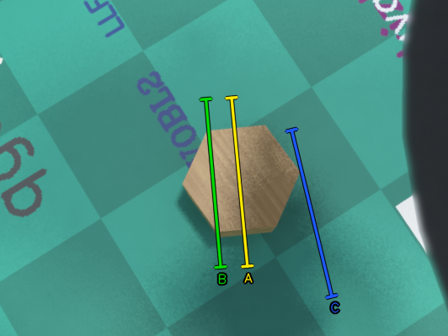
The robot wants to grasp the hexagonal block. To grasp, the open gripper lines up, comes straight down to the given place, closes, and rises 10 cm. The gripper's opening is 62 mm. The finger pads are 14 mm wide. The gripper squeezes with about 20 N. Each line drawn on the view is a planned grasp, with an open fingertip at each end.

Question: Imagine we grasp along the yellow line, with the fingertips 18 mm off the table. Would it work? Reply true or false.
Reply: true
